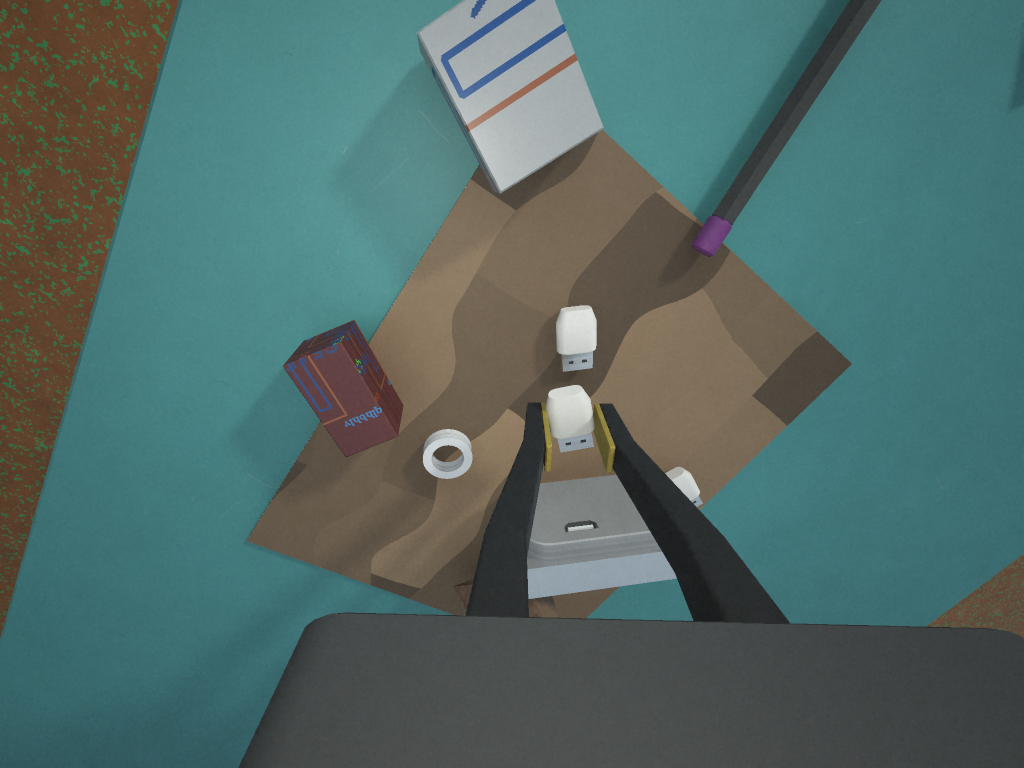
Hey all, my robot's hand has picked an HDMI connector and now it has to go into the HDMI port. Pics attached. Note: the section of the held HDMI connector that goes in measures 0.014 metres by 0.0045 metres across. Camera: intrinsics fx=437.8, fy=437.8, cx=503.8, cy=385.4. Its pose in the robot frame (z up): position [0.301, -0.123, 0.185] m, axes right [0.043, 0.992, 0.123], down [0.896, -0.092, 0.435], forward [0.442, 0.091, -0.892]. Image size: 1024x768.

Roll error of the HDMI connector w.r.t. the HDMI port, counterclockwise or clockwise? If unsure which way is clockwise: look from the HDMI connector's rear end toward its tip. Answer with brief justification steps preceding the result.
Across its tip, its midline runs from [560, 449] to [593, 443]
Matched to the HDMI port, that would run from [560, 451] to [592, 442]
So it's rolled about 8° clockwise
Answer: clockwise
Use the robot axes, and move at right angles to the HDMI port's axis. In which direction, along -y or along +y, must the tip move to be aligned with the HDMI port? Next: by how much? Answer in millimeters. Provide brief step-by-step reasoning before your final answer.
Move right ≈ 3.1 mm, along [0.00, 0.96, 0.30]
Move farther from the camera ≈ -8.1 mm, along [0.00, 0.30, -0.96]
y: 3.1 × 0.96 + -8.1 × 0.3 = 0.5 mm
Answer: 0.5 mm +y
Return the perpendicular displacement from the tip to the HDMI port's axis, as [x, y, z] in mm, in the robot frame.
[0.0, 0.5, 8.7]
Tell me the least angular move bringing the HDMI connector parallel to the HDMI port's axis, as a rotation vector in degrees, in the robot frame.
[0, -5, -12]
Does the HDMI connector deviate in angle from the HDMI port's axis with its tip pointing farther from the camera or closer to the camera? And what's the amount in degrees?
9 deg farther
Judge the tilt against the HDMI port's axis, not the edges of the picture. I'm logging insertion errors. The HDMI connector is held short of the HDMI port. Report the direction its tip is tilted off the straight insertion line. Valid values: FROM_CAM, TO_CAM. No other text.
FROM_CAM
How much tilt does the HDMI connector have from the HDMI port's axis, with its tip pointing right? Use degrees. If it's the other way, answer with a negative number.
10
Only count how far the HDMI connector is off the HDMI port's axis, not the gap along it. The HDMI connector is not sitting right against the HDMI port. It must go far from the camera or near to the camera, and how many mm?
Near to the camera, by 8.1 mm.
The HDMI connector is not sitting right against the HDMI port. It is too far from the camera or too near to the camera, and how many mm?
Too far from the camera, by 8.1 mm.
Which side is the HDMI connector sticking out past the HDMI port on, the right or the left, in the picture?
left
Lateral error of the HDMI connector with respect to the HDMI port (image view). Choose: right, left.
Left
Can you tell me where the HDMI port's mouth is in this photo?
[580, 525]
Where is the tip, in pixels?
[576, 446]
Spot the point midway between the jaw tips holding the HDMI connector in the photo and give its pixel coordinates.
[569, 414]
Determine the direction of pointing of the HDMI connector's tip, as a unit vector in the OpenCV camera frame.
[0.24, 0.81, 0.53]
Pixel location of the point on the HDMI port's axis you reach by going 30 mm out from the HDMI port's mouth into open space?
[583, 470]
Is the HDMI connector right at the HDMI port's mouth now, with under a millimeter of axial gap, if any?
no
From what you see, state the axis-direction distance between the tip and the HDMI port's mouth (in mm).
36.0
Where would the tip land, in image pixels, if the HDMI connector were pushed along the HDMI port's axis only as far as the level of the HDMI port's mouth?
[574, 512]
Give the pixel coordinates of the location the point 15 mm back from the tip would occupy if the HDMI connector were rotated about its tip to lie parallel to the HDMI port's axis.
[577, 415]
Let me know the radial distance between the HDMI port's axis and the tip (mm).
8.7
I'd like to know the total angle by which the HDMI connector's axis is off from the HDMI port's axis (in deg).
13
